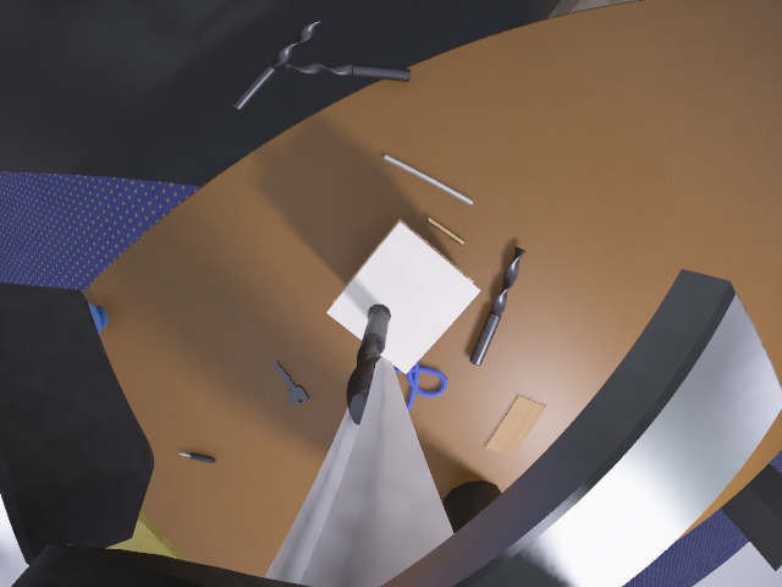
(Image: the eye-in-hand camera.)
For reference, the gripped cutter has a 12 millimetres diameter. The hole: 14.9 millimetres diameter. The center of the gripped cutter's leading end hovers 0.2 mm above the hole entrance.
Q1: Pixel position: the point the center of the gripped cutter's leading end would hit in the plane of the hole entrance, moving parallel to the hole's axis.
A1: (379, 317)
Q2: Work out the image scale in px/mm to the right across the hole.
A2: 1.6
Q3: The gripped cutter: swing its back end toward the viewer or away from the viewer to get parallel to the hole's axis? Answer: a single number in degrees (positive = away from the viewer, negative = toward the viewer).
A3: 0
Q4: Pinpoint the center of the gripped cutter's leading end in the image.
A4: (379, 317)
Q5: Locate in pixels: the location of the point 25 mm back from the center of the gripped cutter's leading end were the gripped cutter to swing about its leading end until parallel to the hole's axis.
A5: (376, 329)
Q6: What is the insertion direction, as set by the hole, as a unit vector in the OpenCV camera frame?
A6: [0.03, -0.21, 0.98]
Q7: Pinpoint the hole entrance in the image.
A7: (378, 315)
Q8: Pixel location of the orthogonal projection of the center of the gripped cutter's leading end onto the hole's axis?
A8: (378, 315)
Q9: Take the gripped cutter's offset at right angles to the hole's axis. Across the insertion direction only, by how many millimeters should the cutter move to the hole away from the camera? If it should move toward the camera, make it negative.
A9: -1.2 mm
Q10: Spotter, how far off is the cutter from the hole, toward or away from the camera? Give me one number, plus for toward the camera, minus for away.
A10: -1.2 mm
